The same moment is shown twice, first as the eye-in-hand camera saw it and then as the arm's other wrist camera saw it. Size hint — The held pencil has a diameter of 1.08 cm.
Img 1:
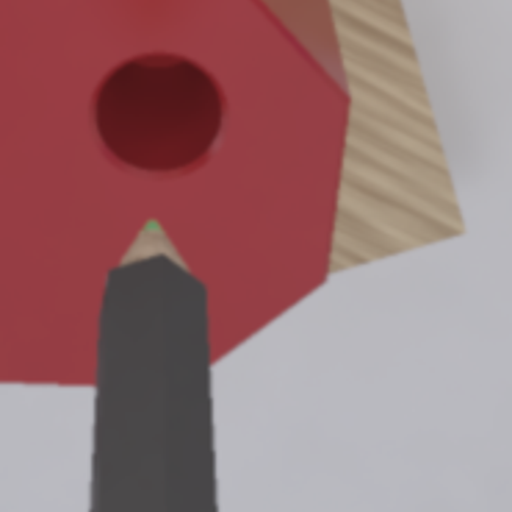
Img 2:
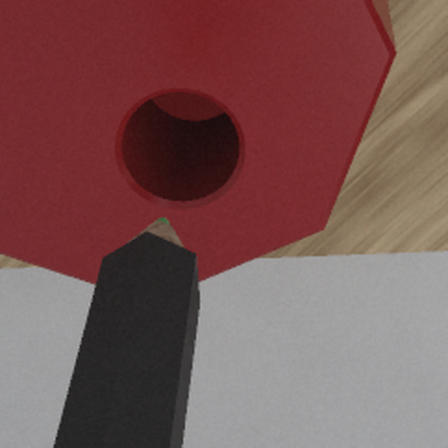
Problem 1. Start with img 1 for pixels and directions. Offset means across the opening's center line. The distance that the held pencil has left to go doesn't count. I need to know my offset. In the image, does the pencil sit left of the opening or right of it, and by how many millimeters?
Left of it, 1 mm
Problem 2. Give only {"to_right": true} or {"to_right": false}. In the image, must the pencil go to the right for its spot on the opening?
{"to_right": true}
